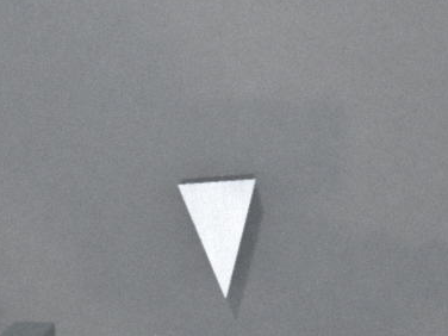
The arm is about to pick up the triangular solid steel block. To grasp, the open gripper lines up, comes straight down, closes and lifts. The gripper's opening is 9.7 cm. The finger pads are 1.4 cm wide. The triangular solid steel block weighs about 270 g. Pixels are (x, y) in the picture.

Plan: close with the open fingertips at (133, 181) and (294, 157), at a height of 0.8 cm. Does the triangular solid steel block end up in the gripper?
No
